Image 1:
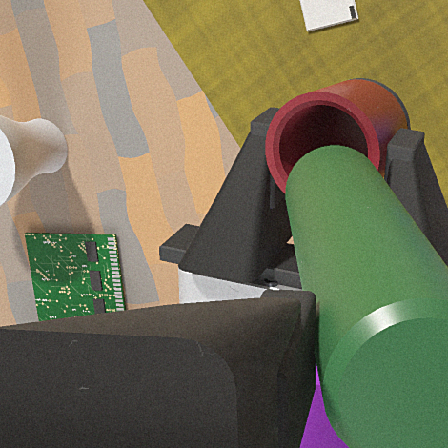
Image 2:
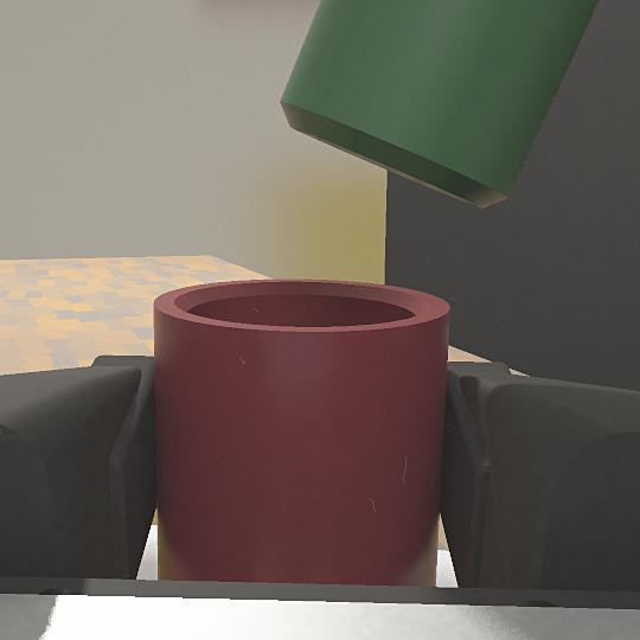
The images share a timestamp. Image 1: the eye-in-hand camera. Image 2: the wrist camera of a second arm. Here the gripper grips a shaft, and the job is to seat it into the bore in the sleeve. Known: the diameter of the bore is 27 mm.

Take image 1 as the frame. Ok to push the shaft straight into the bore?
No. Tilt the shaft's rear end 22° left, pivoting on its tip. Shift the shaft 8 mm left and 8 mm up in the image. Then guide it straight in.
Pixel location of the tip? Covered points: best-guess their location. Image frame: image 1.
[333, 192]
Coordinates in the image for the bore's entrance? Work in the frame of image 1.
[321, 152]
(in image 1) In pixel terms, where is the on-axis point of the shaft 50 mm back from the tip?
[358, 249]
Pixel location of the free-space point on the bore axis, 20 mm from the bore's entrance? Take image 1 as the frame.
[300, 165]
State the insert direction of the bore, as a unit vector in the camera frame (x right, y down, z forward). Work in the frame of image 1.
[0.21, -0.31, 0.92]
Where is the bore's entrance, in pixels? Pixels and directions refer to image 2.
[301, 301]
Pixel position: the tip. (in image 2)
[385, 167]
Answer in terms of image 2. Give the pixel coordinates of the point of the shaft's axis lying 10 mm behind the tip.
[424, 78]
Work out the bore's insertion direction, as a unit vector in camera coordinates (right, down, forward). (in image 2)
[-0.01, 0.98, 0.22]
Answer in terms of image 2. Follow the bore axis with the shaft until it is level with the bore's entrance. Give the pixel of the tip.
[380, 313]
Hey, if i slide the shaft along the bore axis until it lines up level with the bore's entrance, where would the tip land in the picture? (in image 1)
[348, 180]
